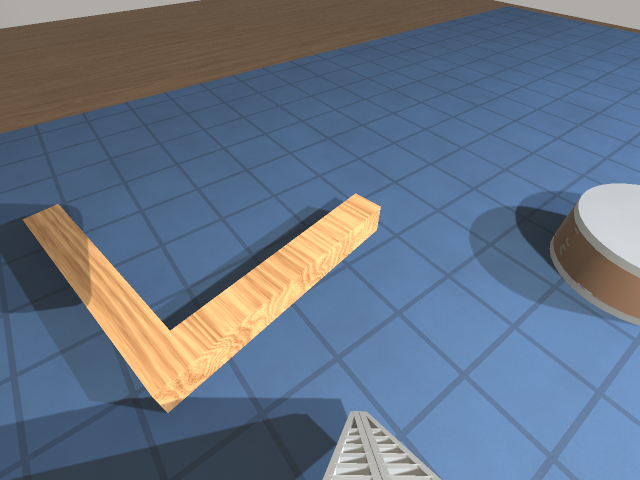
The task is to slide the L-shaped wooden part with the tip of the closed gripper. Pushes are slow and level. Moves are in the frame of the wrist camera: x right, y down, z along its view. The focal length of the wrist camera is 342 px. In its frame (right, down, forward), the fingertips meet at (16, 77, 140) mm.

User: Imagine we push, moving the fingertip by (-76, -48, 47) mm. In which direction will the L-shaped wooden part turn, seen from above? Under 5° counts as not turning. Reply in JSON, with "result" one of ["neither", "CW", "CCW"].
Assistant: {"result": "neither"}
